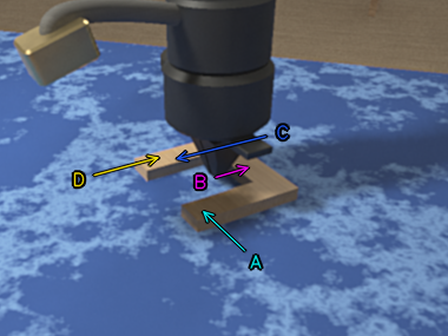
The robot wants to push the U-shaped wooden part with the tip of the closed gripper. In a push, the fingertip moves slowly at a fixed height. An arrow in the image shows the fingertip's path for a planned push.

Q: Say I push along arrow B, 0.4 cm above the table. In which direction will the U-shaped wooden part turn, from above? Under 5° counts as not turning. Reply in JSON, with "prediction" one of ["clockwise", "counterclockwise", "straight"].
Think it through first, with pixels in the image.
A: The push goes from (215, 177) to (247, 167).
In the image, it goes mostly right.
The center of mass is at (220, 175).
The push's line passes through the center of mass.
Pushing right, through the center of mass, slides it with almost no turn.
Answer: {"prediction": "straight"}
